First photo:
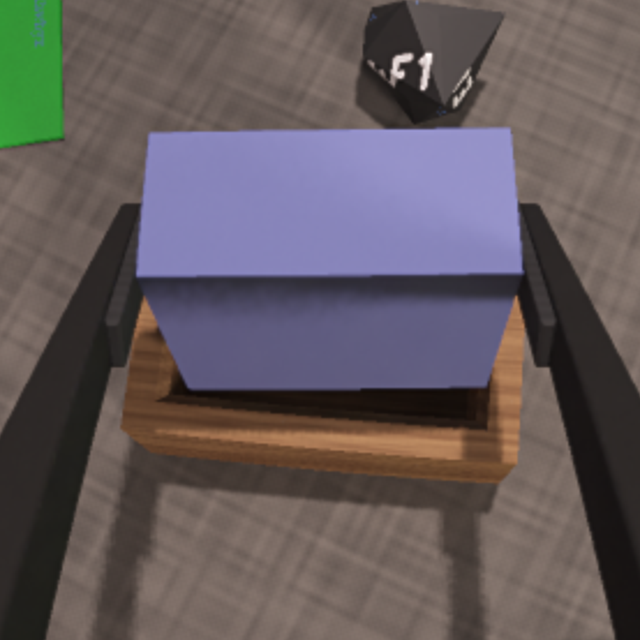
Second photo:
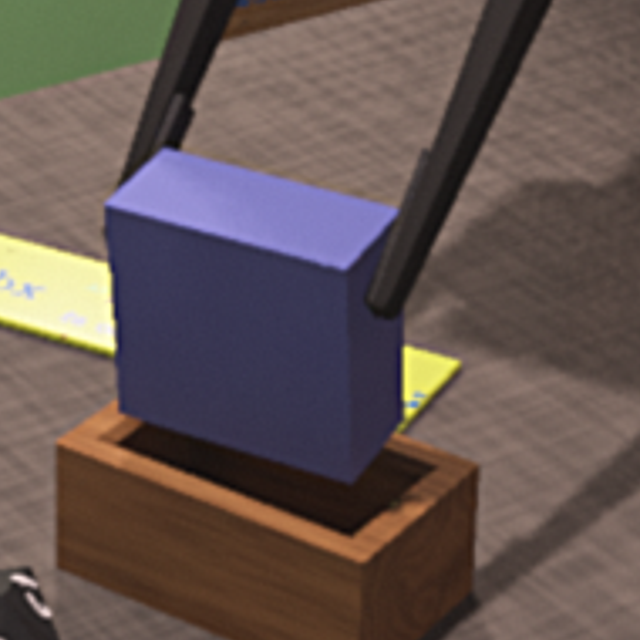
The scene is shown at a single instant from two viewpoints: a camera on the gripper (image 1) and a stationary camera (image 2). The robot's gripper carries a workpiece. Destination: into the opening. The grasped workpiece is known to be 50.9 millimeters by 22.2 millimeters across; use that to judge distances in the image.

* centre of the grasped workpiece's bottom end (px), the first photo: (336, 328)
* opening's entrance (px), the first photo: (327, 333)
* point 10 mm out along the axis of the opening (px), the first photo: (325, 318)
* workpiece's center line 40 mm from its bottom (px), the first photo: (330, 226)
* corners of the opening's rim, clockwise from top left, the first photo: (186, 251), (485, 274), (477, 418), (167, 391)
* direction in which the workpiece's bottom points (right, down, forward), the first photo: [0.03, 0.46, 0.89]
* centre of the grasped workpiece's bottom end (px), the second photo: (261, 417)
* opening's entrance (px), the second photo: (267, 452)
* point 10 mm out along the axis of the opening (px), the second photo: (268, 408)
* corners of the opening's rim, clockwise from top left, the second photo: (110, 437), (190, 380), (425, 468), (349, 531)
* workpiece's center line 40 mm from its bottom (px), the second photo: (253, 242)
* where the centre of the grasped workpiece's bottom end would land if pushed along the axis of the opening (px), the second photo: (260, 448)
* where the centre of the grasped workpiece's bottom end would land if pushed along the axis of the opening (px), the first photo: (338, 338)
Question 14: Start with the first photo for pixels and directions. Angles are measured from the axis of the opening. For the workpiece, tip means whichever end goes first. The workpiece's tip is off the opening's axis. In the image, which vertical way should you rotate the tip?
Up
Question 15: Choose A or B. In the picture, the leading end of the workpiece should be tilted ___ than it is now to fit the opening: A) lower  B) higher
B
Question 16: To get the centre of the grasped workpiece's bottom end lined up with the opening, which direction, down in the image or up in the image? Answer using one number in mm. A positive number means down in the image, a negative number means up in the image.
-1
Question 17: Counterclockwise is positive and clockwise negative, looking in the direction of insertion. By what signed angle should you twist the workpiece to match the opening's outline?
-5°
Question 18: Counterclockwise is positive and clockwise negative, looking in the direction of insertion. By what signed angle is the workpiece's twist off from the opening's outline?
+5°
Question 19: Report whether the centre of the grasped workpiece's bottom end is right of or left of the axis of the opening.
right
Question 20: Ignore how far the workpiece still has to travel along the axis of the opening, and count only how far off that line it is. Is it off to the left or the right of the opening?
right
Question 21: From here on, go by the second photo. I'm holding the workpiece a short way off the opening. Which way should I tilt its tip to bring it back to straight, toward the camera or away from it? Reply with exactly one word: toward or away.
toward
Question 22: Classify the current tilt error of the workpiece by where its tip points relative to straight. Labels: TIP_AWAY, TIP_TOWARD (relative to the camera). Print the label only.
TIP_AWAY
